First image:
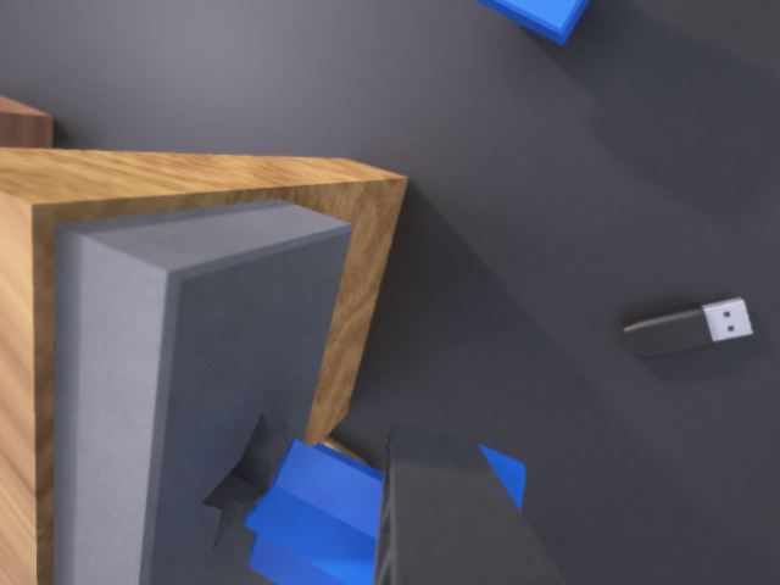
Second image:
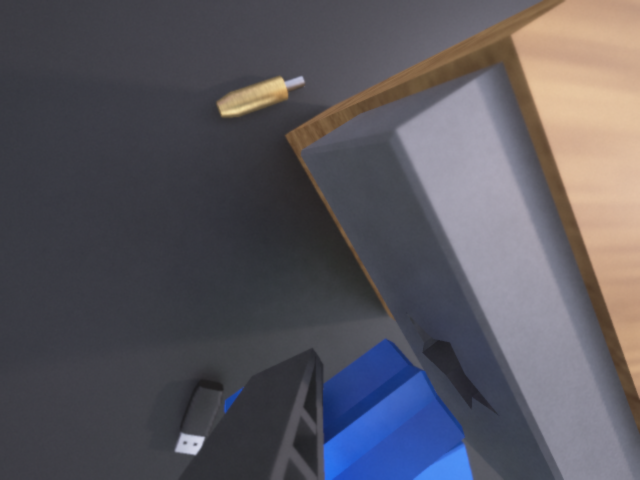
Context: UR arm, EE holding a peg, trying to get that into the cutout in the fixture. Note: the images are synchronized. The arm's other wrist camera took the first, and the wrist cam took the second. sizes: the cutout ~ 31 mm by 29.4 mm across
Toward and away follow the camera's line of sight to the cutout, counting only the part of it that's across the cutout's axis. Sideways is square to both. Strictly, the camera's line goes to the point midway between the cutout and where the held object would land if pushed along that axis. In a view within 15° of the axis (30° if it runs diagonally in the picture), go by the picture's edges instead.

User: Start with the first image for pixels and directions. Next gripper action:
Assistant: It's lined up and straight, so slide it straight in.
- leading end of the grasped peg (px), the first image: (278,492)
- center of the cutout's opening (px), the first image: (250,474)
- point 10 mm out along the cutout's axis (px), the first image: (290,495)
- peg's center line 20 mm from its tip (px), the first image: (364,538)
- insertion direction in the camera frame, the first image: [-0.90, -0.34, 0.26]
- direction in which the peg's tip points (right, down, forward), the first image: [-0.90, -0.34, 0.25]
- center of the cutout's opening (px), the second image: (447,365)
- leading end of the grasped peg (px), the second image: (425,385)
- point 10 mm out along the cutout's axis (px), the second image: (416,389)
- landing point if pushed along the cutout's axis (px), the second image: (449,366)
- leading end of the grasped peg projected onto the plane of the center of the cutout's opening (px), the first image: (248,476)
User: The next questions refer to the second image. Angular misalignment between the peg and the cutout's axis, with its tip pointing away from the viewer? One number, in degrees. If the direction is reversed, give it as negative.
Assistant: 0
